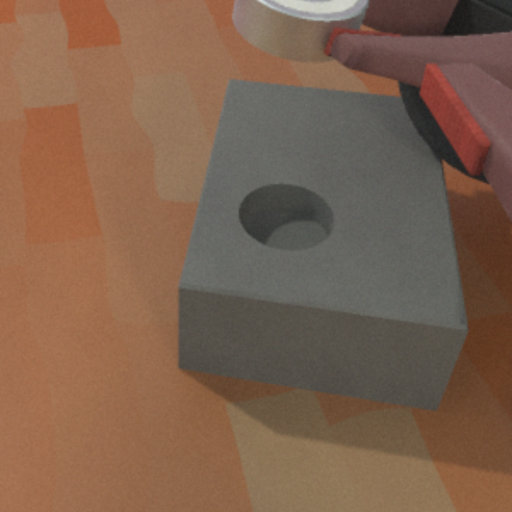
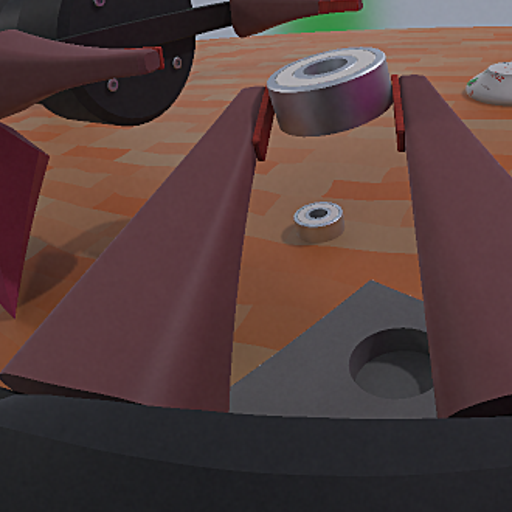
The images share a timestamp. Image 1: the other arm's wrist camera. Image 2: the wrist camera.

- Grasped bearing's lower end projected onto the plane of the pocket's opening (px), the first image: (269, 248)
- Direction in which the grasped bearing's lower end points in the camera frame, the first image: [-0.13, 0.74, 0.66]
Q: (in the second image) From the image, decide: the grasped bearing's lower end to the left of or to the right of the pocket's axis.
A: Left
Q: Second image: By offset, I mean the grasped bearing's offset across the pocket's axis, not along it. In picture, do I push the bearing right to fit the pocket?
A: Yes
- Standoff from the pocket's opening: 58.8 mm
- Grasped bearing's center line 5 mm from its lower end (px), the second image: (329, 84)
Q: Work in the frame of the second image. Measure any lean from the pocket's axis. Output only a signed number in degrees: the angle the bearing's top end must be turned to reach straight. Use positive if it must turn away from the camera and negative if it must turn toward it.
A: 4
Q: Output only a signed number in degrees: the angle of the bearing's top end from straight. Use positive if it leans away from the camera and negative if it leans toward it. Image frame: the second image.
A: -4
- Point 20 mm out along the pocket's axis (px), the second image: (390, 298)
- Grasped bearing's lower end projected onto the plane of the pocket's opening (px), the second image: (368, 334)
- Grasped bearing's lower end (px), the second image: (335, 109)
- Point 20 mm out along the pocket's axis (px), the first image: (294, 152)
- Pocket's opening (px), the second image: (398, 361)
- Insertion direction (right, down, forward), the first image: [0.00, 0.79, 0.61]
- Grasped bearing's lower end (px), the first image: (293, 25)
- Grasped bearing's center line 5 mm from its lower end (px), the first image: (300, 1)
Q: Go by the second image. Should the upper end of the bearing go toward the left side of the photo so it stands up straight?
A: No
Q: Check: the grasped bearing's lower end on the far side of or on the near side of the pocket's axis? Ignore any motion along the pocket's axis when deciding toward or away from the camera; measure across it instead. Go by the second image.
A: Far side
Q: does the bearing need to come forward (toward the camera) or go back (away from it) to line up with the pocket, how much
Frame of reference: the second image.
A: forward, 10.3 mm
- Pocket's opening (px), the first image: (286, 215)
